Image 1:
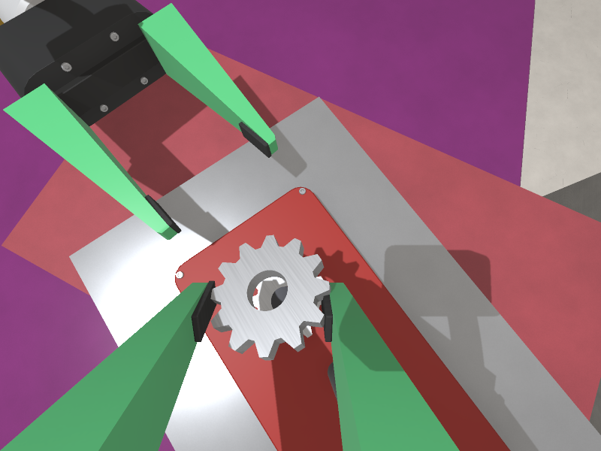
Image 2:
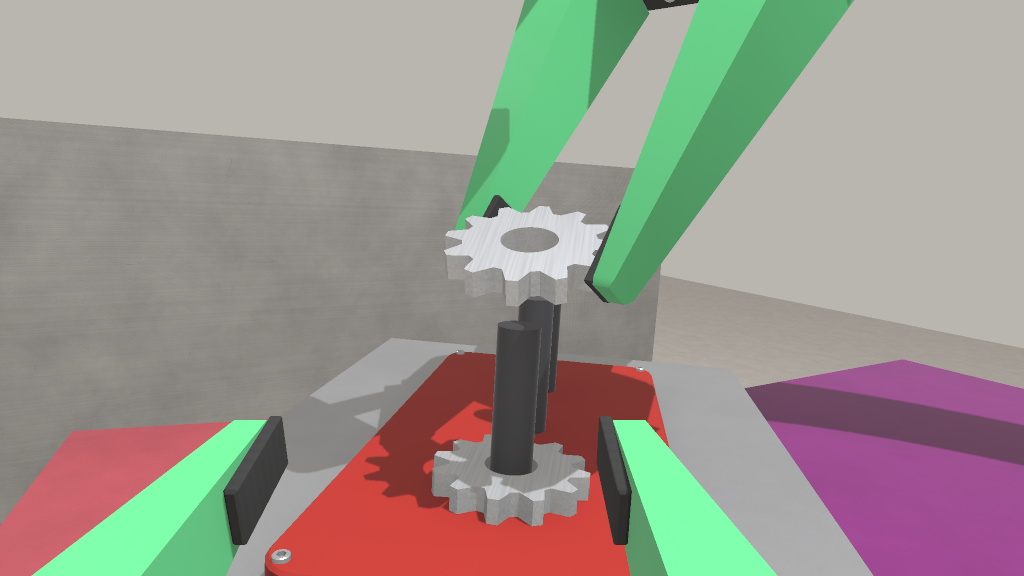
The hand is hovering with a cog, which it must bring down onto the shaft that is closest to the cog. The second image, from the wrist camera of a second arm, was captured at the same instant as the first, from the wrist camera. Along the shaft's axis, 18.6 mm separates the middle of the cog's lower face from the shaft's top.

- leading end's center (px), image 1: (272, 295)
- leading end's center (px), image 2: (529, 262)
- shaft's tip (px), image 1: (285, 300)
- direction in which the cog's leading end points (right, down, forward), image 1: [0.19, 0.52, 0.84]
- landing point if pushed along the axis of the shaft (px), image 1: (275, 296)
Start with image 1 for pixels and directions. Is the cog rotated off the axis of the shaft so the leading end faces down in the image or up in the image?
down
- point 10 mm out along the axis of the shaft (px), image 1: (283, 301)
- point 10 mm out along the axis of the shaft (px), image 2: (521, 290)
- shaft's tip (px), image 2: (519, 325)
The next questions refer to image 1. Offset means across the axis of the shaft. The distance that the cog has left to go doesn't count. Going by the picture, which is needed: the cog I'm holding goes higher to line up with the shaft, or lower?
lower
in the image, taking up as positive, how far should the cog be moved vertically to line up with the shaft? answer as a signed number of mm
-2.1 mm
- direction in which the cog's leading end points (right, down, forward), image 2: [0.02, 0.87, 0.50]
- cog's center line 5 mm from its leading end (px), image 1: (268, 291)
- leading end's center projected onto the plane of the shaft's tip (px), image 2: (525, 329)
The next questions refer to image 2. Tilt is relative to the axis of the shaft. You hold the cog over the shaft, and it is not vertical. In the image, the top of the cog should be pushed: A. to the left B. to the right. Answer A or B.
B
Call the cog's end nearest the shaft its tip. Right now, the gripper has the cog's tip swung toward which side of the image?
Right
